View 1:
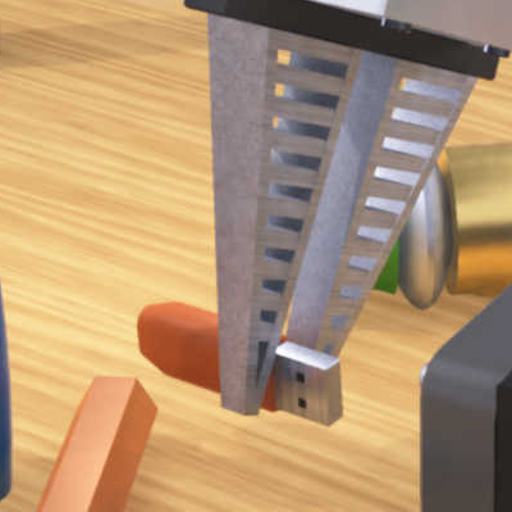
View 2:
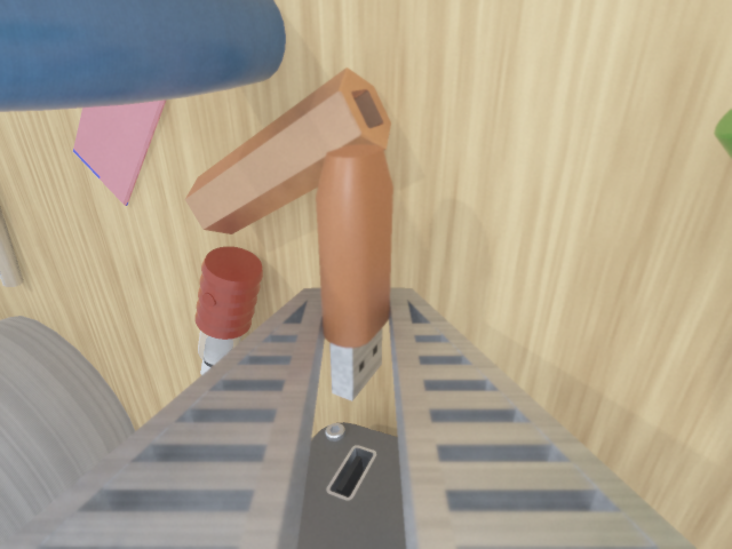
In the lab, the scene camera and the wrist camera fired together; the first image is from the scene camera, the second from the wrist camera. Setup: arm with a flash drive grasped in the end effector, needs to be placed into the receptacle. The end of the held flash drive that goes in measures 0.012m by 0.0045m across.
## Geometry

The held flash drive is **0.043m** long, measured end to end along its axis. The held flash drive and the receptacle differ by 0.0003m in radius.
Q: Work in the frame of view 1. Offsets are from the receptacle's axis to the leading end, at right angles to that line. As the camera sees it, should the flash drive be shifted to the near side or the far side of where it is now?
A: the near side
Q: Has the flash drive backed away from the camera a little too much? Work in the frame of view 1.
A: Yes
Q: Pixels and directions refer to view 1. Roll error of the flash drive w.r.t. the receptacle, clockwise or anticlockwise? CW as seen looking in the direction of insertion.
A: clockwise
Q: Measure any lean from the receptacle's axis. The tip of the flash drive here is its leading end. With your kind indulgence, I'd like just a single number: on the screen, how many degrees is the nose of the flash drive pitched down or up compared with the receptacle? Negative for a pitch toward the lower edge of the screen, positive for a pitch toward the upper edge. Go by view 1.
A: -2°
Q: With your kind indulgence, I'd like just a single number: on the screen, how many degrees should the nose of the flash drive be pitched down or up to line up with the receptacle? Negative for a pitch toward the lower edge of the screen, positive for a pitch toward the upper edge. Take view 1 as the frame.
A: +2°
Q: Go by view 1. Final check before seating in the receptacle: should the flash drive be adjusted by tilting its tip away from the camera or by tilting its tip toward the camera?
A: It should be adjusted by tilting its tip 5° away from the camera.
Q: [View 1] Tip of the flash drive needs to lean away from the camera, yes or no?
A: Yes
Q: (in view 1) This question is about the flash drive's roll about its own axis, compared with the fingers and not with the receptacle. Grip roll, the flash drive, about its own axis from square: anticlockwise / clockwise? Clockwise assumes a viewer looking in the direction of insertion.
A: clockwise
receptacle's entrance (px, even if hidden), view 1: x=458, y=443
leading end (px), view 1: x=334, y=393
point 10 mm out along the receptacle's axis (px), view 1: x=407, y=428
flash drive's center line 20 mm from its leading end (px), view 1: x=245, y=363
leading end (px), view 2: x=358, y=378
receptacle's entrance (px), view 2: x=352, y=471
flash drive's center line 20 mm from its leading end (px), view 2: x=357, y=287
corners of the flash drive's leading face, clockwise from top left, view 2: x=362, y=357, x=382, y=364, x=352, y=402, x=331, y=393
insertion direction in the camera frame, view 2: [0.09, 0.90, 0.42]
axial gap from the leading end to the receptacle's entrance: 2.7 cm
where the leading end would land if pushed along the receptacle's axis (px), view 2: x=370, y=476
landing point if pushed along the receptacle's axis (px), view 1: x=471, y=432
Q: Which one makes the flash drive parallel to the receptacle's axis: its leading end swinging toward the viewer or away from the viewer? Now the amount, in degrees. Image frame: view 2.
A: toward, 2 degrees
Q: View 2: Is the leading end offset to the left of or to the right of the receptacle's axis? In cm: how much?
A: right, 0.4 cm
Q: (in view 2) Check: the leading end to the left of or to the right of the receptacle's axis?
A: right
